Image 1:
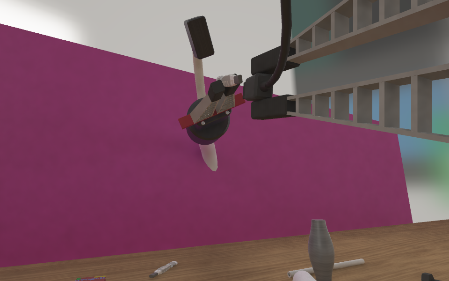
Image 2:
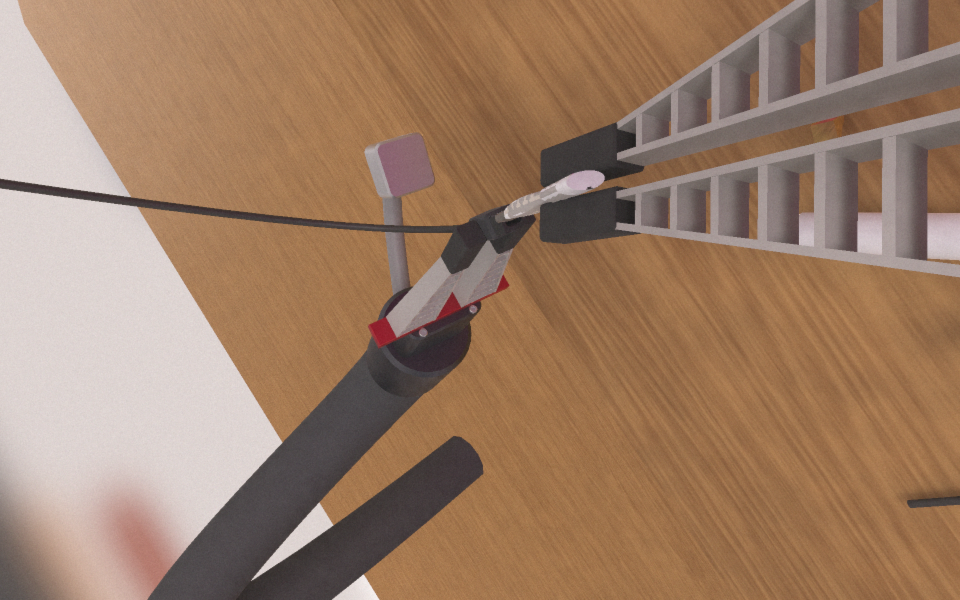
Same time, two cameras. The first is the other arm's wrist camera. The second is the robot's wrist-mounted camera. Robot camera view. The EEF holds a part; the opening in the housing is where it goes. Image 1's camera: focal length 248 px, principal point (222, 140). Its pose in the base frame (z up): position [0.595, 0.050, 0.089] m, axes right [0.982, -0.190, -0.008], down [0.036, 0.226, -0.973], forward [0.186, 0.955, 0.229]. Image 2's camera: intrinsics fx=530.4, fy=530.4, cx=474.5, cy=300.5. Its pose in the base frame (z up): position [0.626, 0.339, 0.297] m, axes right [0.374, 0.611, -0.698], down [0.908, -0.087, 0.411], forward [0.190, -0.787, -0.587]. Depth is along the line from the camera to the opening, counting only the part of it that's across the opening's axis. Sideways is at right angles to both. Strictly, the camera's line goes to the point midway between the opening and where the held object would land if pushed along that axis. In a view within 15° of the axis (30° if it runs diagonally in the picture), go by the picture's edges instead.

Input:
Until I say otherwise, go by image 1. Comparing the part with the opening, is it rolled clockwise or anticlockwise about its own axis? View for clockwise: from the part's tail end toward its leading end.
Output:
Clockwise

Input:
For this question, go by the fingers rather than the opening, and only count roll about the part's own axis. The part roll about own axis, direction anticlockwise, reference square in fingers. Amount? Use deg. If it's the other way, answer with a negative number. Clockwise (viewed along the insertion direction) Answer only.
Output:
12

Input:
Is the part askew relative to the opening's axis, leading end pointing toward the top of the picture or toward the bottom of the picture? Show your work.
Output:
Leading end at (240, 79)
50 mm back along its center line: (222, 81)
If it were straight, that would be at (226, 86)
The difference has a component of 5.9 px toward the top of the picture
At about 1.15 px/mm, that's 5.9 / 1.15 = 5.1 mm
Its tail end leans asin(5.1 / 50) = 6° that way, so its leading end points toward the bottom of the picture
Answer: Down

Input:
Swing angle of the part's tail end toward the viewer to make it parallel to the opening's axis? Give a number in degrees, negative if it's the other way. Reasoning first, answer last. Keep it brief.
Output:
Leading end at (240, 79)
50 mm back along its center line: (222, 81)
If it were straight, that would be at (226, 86)
The difference has a component of 2.0 px toward the viewer
At about 1.1 px/mm, that's 2.0 / 1.1 = 1.8 mm
Its tail end leans asin(1.8 / 50) = 2° that way, so its leading end points away from the viewer
Answer: -2
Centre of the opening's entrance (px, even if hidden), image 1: (248, 91)
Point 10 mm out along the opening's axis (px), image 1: (244, 92)
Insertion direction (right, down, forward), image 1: [0.18, 0.11, -0.98]
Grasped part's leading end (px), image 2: (503, 217)
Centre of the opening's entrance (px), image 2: (513, 219)
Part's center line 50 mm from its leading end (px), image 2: (561, 191)
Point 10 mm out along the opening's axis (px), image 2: (525, 216)
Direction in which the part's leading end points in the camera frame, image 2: [-0.25, -0.02, 0.97]
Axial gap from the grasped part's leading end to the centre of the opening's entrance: 12.1 mm
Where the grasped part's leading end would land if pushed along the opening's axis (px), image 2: (490, 220)
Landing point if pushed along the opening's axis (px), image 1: (245, 76)

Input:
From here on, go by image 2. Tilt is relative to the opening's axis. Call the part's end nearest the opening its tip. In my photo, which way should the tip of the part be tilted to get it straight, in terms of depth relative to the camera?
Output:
Toward the camera

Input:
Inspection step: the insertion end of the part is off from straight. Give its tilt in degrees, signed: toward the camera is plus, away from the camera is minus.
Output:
-5°
